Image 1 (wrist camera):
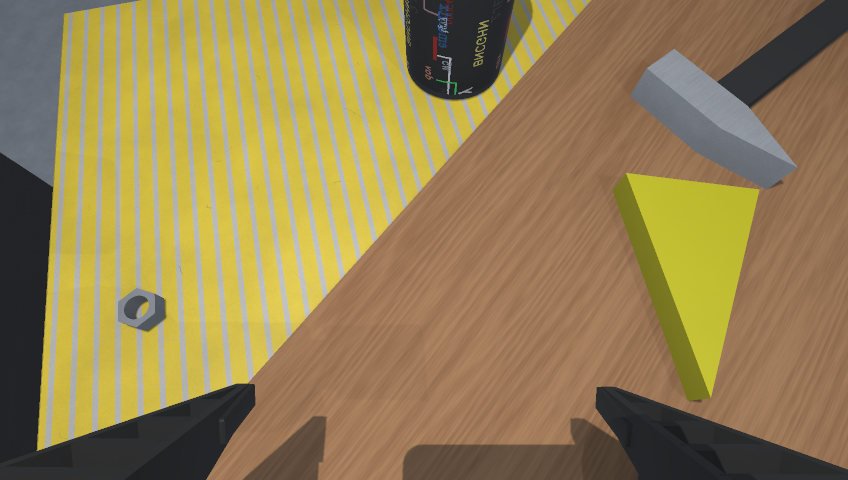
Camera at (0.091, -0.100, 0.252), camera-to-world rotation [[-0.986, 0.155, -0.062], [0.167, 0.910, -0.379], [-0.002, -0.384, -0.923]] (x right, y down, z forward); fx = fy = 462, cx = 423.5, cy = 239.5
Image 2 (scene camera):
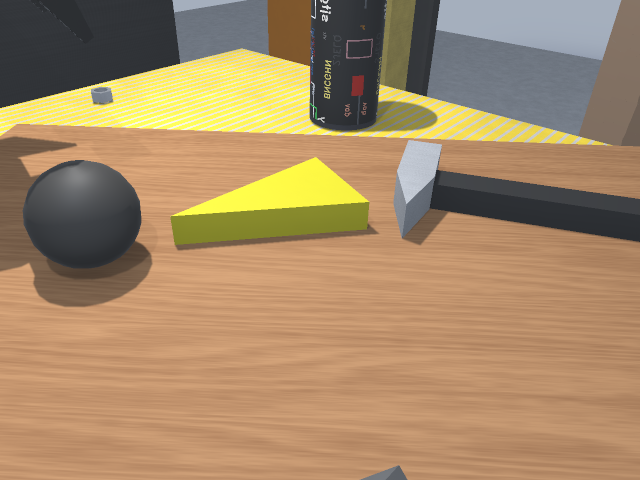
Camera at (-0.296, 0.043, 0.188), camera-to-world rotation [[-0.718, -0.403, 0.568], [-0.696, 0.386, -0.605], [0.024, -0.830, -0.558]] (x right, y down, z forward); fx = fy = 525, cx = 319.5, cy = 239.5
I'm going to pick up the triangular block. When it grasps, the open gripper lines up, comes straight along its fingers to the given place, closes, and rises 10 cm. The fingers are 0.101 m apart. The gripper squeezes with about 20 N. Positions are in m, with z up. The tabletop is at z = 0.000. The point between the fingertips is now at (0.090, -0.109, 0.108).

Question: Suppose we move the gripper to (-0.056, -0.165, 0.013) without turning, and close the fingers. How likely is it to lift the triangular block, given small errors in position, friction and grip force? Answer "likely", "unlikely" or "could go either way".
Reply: likely
